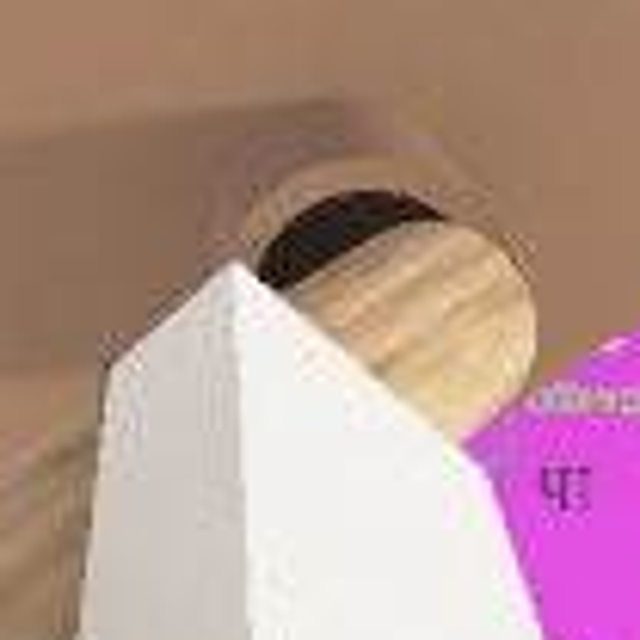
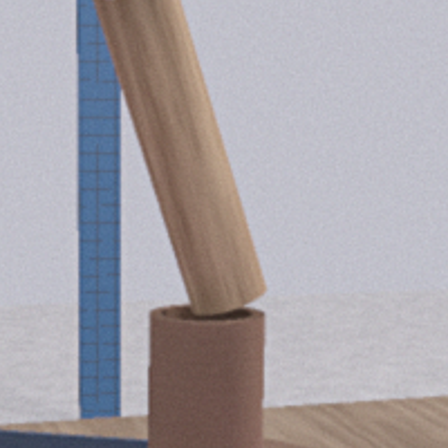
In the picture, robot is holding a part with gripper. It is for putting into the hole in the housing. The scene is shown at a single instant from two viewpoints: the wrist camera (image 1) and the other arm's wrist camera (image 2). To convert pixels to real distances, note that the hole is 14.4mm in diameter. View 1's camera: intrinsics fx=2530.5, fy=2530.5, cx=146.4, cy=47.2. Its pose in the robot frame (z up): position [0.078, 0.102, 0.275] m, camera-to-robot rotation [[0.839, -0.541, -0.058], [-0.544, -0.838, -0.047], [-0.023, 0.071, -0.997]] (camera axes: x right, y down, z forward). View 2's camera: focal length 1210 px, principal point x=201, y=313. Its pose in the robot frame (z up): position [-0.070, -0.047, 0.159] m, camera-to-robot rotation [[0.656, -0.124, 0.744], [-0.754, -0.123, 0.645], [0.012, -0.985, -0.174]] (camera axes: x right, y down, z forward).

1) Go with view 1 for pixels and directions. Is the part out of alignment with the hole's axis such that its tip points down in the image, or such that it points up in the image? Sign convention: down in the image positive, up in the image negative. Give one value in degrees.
-1

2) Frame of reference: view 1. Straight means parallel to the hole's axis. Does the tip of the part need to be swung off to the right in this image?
No.

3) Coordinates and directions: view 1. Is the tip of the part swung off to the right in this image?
Yes.
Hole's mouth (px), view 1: x=370, y=310
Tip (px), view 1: x=432, y=325
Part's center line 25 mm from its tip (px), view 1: x=313, y=420
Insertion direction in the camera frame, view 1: [0.02, -0.07, 1.00]
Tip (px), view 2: x=229, y=299
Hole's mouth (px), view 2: x=207, y=313
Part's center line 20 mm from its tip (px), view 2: x=192, y=178
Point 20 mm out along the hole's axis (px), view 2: x=208, y=185
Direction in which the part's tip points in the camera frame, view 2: [0.29, 0.92, 0.27]
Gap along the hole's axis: 2 mm
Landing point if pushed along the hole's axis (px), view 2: x=229, y=312
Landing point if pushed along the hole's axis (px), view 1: x=429, y=319

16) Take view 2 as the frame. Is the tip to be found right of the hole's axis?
Yes

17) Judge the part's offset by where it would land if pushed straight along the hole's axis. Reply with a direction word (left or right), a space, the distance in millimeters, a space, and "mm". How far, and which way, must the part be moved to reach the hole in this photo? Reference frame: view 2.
left 4 mm
